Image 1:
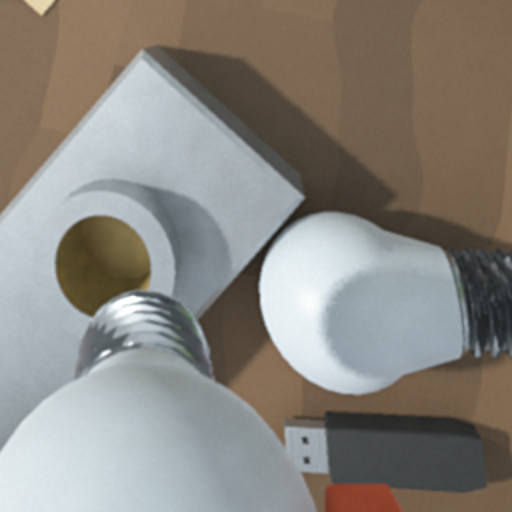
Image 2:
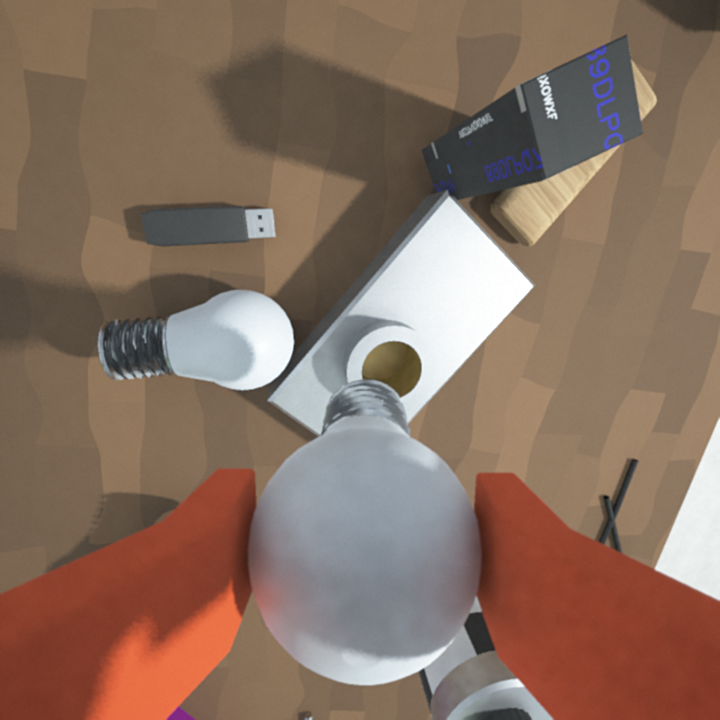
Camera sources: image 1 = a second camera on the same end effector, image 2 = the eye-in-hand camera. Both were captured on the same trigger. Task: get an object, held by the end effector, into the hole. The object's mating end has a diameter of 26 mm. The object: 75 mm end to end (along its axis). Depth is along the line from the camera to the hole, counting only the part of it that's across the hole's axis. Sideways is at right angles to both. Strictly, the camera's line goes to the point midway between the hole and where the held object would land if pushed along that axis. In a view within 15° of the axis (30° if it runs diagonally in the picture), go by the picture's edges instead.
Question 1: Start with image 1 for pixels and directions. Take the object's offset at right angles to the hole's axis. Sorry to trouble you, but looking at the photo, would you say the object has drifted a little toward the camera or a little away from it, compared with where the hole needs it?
toward
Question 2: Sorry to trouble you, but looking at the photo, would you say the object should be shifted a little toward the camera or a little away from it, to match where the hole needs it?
away
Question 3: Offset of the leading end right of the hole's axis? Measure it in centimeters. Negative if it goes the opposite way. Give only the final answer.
1.69
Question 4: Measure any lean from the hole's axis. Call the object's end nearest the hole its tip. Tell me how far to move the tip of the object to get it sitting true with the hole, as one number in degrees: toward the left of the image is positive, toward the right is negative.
-8°
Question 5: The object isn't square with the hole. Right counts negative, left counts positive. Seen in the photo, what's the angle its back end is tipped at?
-8°
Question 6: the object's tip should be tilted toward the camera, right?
yes
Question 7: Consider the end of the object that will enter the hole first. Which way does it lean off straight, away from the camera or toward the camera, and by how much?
Away from the camera, 6°
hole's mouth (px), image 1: (102, 266)
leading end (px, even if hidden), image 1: (143, 356)
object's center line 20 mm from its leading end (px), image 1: (143, 415)
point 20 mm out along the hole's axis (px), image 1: (81, 299)
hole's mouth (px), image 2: (392, 370)
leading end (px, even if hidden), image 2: (365, 414)
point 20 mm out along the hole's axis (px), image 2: (404, 387)
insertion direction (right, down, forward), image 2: [-0.16, -0.29, 0.94]
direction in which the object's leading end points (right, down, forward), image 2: [0.02, -0.32, 0.95]
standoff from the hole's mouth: 4.21 cm
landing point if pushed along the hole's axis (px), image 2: (348, 373)
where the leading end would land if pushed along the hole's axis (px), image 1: (173, 271)
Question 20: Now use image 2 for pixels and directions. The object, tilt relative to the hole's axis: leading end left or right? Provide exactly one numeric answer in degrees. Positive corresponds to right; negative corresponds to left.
10
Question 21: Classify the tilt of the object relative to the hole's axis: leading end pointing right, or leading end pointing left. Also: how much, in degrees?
10 deg right
